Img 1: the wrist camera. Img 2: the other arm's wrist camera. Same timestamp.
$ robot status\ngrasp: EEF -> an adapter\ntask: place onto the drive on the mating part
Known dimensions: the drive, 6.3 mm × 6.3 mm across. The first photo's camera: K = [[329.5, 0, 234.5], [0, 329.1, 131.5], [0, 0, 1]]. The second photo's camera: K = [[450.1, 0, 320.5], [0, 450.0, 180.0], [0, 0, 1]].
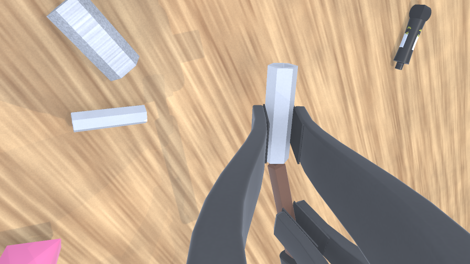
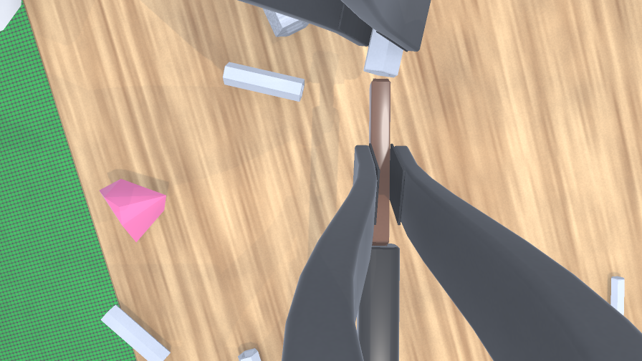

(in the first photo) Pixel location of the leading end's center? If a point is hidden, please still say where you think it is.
(275, 158)

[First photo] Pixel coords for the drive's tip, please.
(275, 162)

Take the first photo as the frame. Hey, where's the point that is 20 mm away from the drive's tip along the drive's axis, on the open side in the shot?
(268, 123)

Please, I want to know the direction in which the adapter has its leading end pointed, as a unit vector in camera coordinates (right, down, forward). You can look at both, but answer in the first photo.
[-0.03, 0.92, 0.39]

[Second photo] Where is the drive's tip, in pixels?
(379, 80)

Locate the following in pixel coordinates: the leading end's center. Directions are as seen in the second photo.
(380, 73)

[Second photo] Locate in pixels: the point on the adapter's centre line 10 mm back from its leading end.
(386, 43)

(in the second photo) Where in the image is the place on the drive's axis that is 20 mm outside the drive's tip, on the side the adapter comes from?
(380, 21)

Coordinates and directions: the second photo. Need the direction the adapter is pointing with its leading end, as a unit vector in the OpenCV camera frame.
[-0.20, 0.97, 0.13]

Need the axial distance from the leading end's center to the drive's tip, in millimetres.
2 mm

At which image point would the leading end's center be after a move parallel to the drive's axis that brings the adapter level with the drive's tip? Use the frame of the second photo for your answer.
(379, 80)

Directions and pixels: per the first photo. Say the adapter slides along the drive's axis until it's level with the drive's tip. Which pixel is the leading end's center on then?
(275, 162)

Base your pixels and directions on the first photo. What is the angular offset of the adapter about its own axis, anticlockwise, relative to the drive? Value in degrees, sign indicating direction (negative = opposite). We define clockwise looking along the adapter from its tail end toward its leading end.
0

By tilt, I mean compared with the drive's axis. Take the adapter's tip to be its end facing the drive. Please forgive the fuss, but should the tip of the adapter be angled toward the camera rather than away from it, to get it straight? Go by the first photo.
Yes

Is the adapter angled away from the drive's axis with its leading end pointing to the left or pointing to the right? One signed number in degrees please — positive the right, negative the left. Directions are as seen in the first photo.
-14

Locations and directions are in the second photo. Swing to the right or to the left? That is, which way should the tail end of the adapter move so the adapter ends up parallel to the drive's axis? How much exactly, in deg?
Left, 12°

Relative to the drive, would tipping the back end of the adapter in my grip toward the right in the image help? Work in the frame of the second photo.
No
